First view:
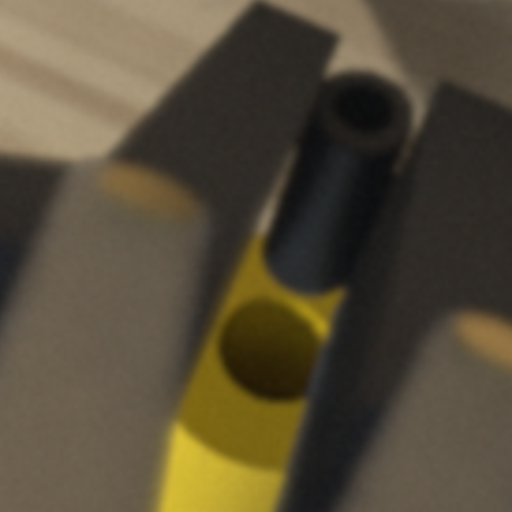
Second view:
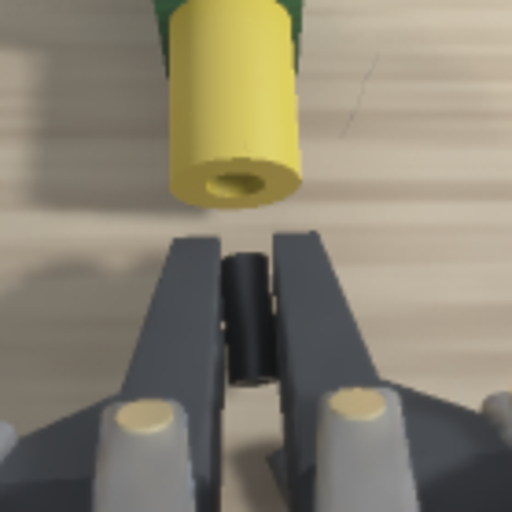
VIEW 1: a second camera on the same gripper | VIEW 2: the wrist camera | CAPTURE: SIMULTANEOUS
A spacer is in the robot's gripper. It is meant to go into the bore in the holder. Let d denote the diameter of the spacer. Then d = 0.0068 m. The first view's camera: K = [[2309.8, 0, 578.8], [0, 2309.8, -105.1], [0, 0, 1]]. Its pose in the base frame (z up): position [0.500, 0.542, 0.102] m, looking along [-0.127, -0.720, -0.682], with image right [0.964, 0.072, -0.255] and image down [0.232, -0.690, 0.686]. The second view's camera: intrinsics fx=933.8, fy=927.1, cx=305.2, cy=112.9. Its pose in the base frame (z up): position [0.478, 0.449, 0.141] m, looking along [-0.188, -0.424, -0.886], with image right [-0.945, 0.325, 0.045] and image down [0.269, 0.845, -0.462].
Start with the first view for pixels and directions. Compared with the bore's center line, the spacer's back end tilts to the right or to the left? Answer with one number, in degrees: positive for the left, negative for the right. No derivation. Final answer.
3
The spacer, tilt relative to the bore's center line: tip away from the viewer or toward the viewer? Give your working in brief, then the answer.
Tip at (308, 254)
10 mm back along its center line: (340, 172)
If it were straight, that would be at (344, 180)
The difference has a component of 5.5 px away from the viewer
At about 12.59 px/mm, that's 5.5 / 12.59 = 0.4 mm
Its back end leans asin(0.4 / 10) = 2° that way, so its tip points toward the viewer
=> Toward
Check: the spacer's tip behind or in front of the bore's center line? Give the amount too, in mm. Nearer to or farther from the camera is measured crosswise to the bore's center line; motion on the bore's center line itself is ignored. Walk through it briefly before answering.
The first view: tip at (308, 254), bore at (276, 349)
The second view: tip at (243, 259), bore at (235, 185)
Let g be the gap along the axis, d the offset away from the first view's camera, and s the offset to the right in the first view
s ≈ -0.8 mm
In the first view it looks 6.7 mm out along the axis: 0.5 g + 0.87 d = 6.7
In the second view it looks 10.4 mm out along the axis: 0.92 g + 0.39 d - 0.02 s = 10.4
Solving: g = 10.6 mm, d = 1.6 mm
=> Behind, 1.6 mm
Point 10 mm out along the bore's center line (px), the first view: (309, 282)
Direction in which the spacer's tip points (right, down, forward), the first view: [-0.29, 0.65, 0.70]
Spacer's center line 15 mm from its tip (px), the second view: (253, 367)
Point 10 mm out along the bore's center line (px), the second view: (237, 251)
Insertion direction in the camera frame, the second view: [-0.06, -0.89, 0.46]
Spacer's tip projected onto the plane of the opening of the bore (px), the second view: (241, 189)
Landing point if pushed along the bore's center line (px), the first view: (274, 326)
